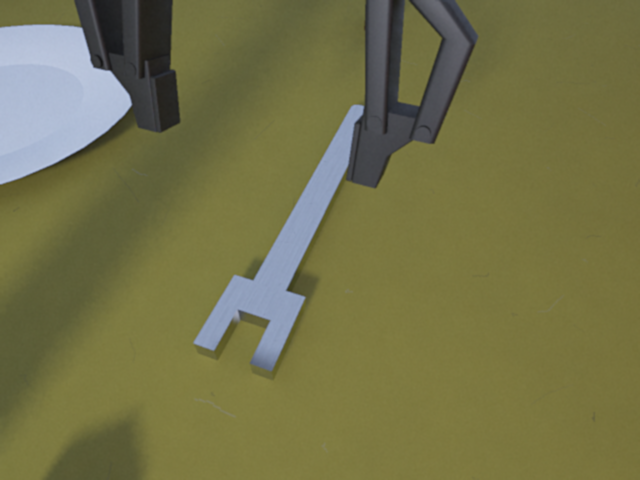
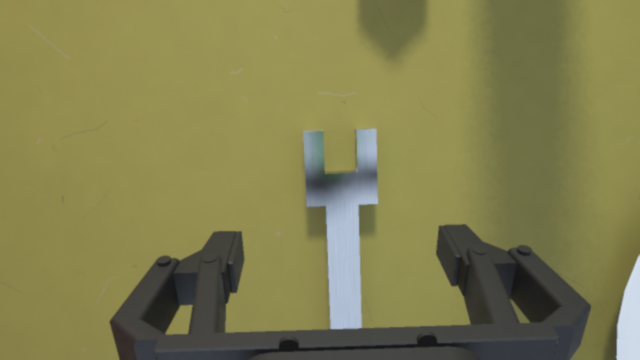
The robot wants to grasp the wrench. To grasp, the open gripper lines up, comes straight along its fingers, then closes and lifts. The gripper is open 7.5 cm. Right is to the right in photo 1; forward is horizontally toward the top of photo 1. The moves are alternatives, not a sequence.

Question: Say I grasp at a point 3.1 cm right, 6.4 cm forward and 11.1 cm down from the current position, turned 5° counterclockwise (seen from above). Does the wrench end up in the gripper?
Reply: Yes.

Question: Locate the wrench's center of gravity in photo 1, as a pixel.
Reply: (308, 217)

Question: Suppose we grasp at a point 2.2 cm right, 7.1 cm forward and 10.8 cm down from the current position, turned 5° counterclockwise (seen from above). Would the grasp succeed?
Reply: Yes
